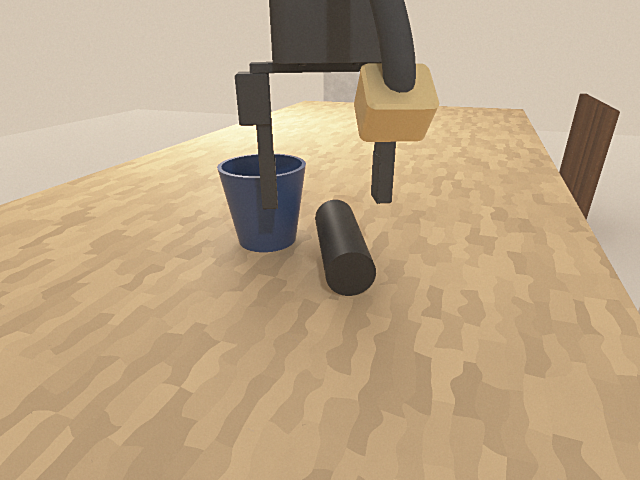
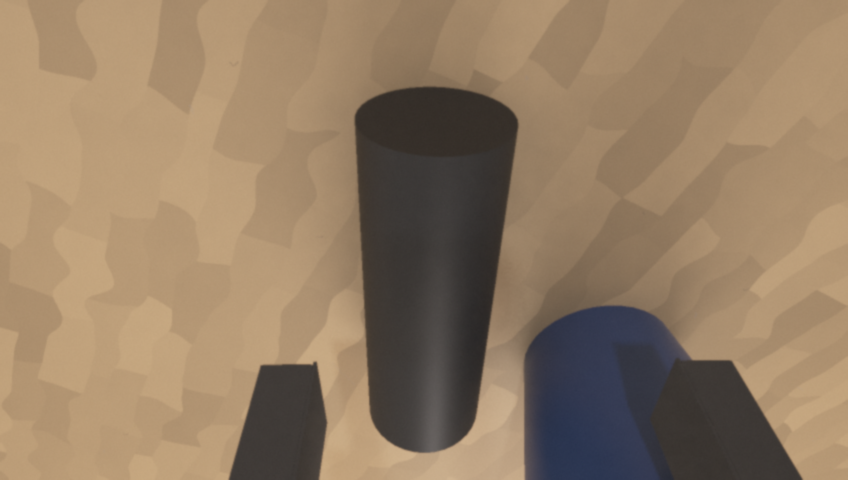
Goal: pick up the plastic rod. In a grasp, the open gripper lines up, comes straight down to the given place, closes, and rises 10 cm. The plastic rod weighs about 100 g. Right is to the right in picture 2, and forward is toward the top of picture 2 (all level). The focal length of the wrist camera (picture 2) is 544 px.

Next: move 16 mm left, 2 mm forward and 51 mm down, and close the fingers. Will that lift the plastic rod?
Yes.

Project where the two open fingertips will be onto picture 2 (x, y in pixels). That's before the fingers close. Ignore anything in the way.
(291, 248) and (548, 246)

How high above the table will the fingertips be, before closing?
7 mm

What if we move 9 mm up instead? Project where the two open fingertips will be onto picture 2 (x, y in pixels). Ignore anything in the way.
(316, 429) and (677, 425)

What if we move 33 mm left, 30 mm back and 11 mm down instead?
(220, 430) and (499, 427)

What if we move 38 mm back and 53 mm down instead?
(355, 333) and (576, 332)

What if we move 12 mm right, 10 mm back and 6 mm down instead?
(378, 396) and (688, 392)

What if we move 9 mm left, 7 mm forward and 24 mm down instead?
(296, 295) and (599, 293)

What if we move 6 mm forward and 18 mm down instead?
(329, 315) and (642, 313)
